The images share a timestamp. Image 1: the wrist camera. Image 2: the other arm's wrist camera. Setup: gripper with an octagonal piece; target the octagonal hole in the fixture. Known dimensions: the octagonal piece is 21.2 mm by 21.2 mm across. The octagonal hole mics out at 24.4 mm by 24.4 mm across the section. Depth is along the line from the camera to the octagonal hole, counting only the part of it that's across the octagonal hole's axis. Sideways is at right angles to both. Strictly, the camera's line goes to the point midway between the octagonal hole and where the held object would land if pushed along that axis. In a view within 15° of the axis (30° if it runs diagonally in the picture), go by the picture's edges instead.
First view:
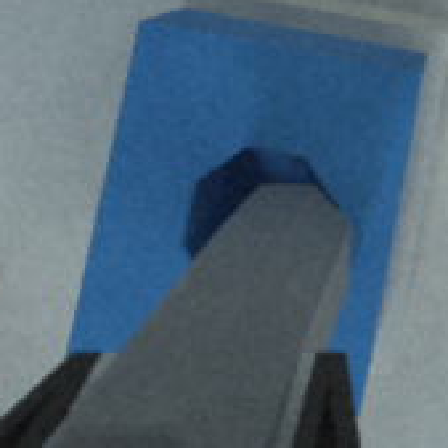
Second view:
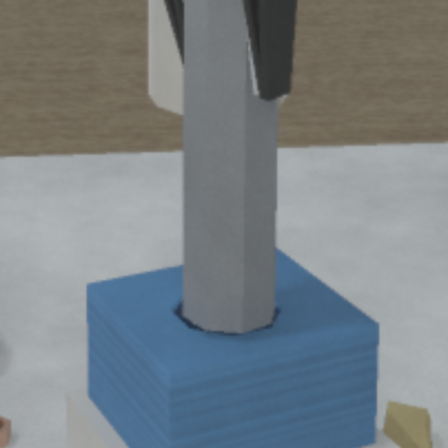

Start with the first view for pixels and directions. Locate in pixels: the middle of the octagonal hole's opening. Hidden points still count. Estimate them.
(259, 227)
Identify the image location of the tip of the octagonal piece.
(286, 250)
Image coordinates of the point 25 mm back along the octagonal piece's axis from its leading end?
(260, 299)
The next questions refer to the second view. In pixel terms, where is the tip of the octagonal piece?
(229, 313)
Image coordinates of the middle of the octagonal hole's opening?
(227, 308)
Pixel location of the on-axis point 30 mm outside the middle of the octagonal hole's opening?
(228, 193)
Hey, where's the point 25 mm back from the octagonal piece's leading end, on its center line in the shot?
(230, 215)
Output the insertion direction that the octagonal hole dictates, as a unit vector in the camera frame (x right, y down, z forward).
[0.00, 0.98, 0.17]
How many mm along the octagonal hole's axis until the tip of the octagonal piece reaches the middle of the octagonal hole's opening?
2 mm
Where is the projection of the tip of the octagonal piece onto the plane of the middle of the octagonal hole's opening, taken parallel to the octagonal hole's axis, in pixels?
(229, 320)
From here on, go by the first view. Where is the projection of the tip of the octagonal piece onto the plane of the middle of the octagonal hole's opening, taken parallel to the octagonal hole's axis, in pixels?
(288, 247)
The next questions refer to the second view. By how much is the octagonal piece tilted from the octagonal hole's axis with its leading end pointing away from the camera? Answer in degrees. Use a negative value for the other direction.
0
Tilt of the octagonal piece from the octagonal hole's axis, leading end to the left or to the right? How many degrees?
0°
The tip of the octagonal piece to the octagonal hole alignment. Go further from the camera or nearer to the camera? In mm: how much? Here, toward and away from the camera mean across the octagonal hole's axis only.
6 mm further
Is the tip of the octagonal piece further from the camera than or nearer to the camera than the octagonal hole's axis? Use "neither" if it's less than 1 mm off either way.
Nearer
